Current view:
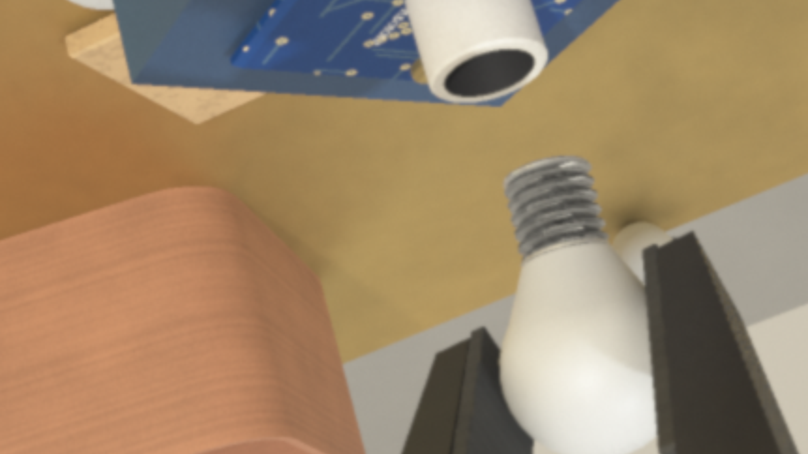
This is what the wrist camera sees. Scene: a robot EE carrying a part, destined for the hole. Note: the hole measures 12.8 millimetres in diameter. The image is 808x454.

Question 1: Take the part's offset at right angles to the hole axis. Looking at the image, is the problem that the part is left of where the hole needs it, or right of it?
It's right of it.

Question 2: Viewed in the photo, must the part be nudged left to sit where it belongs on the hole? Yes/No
Yes

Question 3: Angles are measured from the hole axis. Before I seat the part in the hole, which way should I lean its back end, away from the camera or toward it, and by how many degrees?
Toward the camera, by 2.8 degrees.

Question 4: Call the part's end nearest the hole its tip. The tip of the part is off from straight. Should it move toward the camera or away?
away

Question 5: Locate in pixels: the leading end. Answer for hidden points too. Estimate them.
(545, 172)

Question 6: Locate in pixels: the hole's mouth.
(489, 73)

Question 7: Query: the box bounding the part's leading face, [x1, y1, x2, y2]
[502, 154, 588, 188]

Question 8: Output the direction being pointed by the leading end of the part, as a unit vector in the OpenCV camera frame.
[-0.23, -0.95, 0.22]

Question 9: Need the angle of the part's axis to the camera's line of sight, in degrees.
71.8 degrees

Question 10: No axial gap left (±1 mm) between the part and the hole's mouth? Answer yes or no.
No

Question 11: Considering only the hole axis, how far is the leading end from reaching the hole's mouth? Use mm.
16.0 mm

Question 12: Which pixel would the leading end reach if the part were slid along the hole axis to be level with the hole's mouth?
(511, 64)

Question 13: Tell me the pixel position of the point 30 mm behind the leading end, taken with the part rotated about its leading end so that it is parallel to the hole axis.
(614, 389)
